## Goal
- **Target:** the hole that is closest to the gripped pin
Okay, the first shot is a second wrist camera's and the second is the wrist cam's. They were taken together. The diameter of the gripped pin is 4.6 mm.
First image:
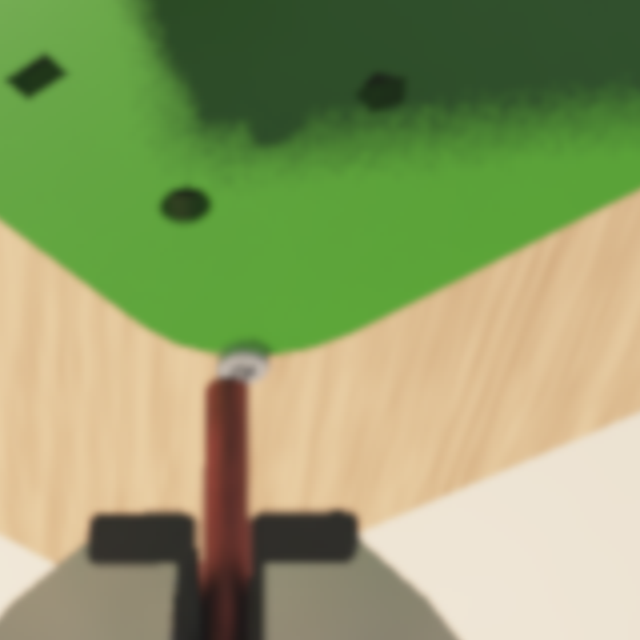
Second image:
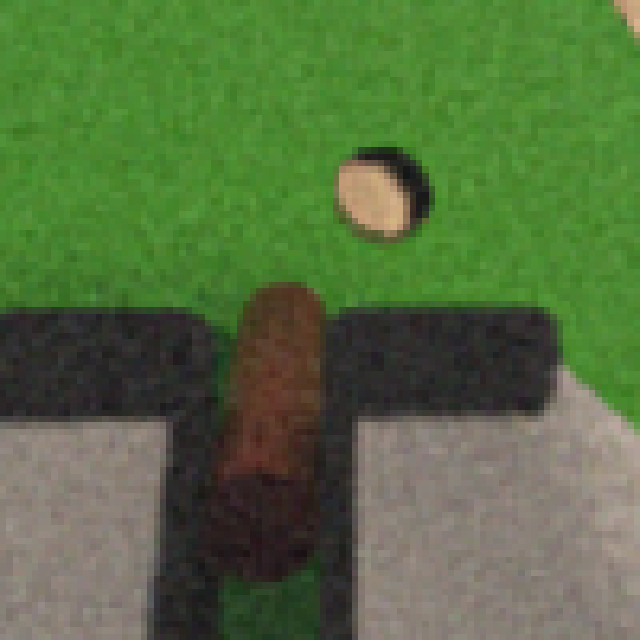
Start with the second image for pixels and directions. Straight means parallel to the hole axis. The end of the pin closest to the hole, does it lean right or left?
It leans left.
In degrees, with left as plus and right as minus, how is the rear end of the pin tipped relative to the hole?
-5°
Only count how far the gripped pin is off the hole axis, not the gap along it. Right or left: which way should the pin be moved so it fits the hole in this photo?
right
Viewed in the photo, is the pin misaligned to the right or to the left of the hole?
Left
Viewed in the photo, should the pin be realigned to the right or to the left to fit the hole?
Right
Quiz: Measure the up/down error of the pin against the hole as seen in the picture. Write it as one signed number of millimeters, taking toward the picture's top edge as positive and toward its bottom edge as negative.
-2 mm
